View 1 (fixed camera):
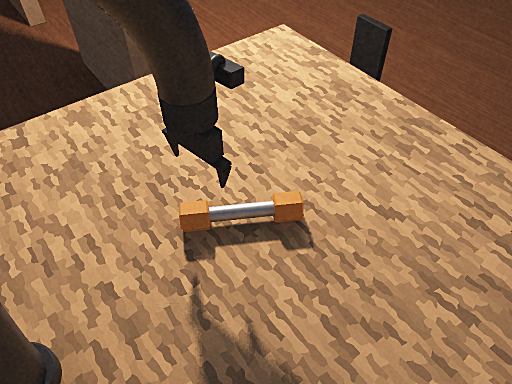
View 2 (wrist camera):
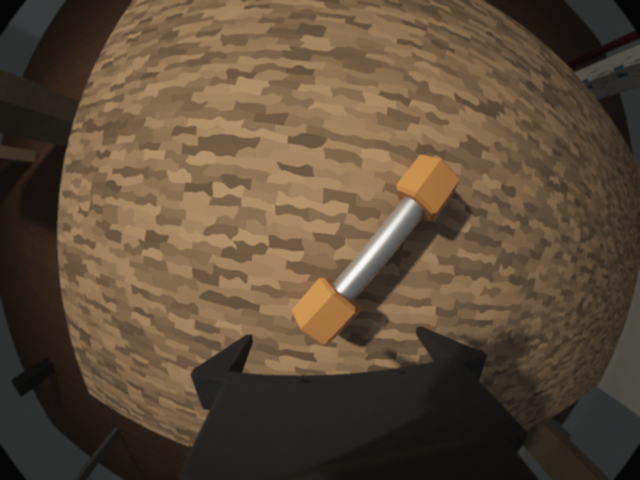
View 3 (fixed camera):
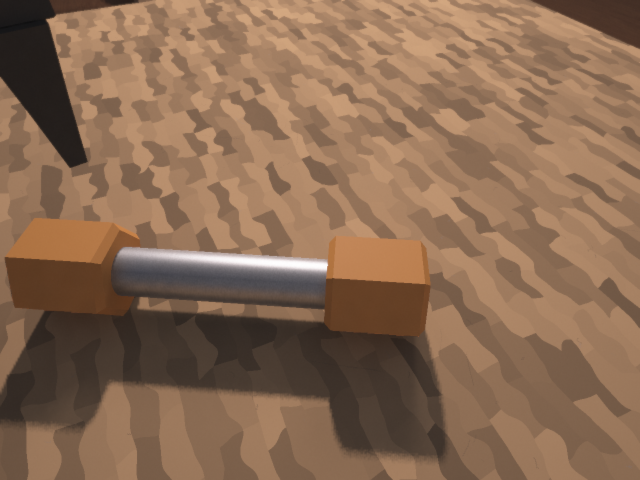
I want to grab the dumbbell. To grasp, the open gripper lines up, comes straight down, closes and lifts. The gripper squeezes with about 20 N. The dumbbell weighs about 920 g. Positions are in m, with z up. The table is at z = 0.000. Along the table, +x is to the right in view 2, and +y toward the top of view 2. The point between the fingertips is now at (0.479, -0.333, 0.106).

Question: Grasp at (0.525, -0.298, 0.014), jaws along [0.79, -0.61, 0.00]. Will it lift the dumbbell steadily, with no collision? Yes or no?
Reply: Yes
